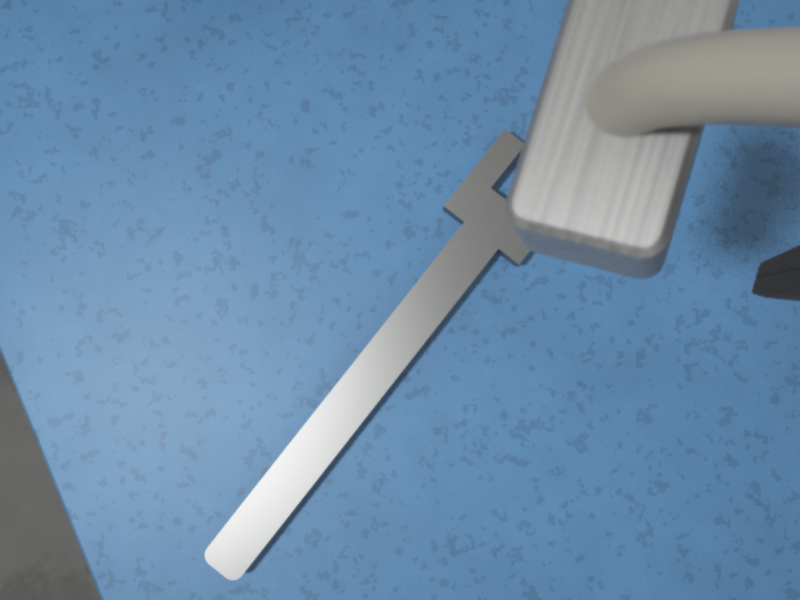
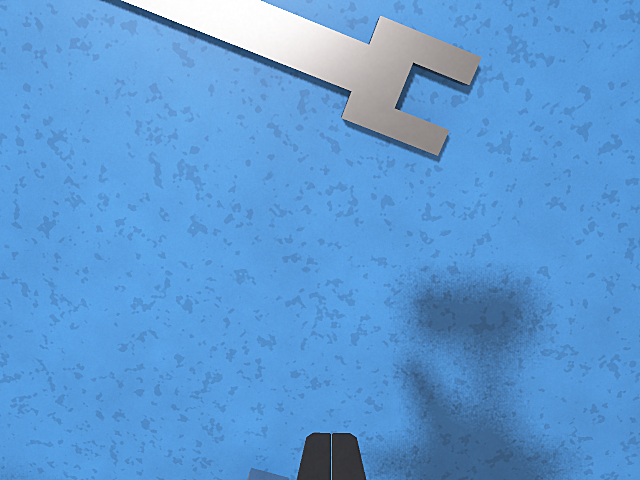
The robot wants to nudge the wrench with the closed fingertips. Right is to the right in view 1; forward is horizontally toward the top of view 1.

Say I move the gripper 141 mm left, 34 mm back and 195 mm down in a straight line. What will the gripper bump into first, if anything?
The wrench
